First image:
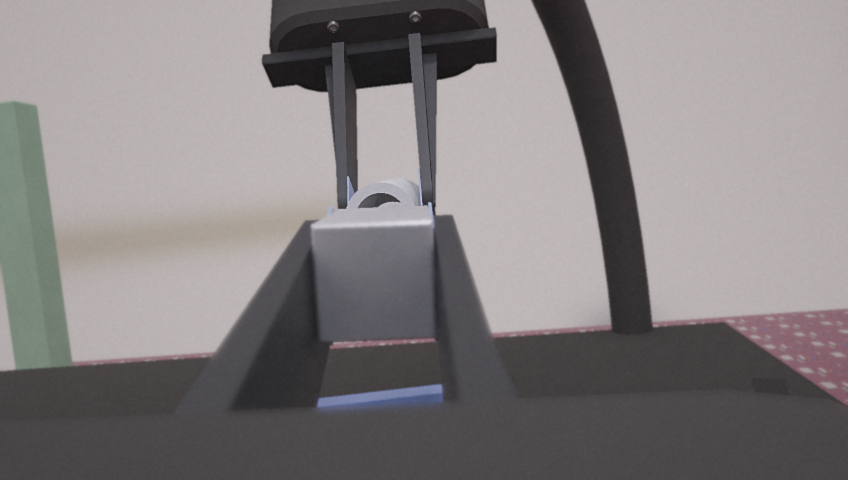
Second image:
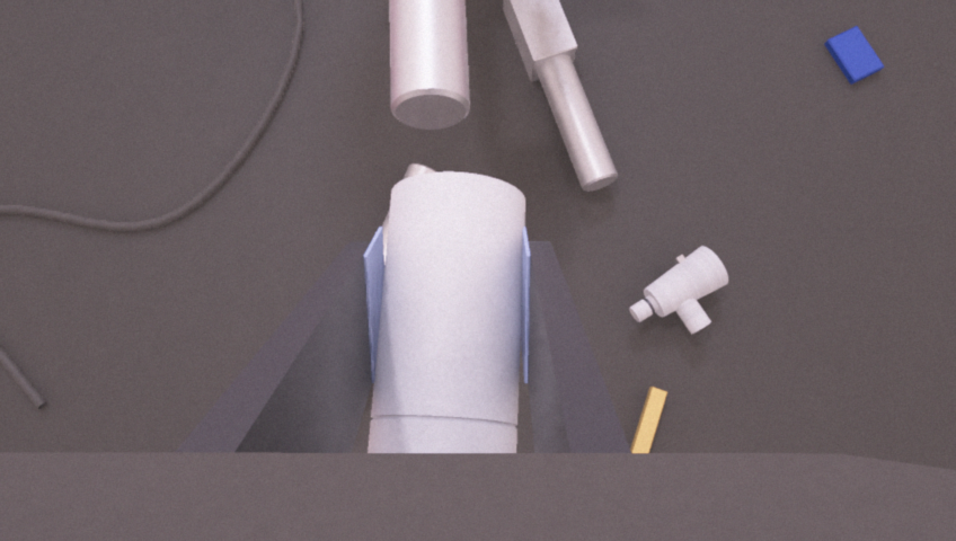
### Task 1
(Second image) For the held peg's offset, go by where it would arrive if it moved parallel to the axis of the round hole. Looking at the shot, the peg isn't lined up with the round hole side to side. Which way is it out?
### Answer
Left
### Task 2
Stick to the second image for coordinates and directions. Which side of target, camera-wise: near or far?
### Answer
Far.
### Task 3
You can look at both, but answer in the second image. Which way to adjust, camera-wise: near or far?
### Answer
Near.
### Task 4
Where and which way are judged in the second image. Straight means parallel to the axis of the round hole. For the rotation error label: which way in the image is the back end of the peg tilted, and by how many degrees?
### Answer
Left, 6°
